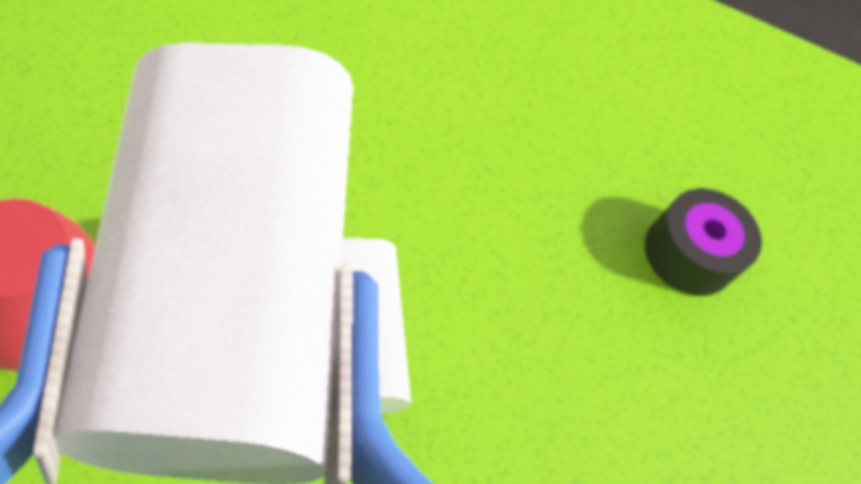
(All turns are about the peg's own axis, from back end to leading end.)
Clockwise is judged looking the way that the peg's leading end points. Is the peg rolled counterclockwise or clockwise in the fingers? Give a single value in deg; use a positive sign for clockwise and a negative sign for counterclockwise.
-10

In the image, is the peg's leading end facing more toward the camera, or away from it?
Away
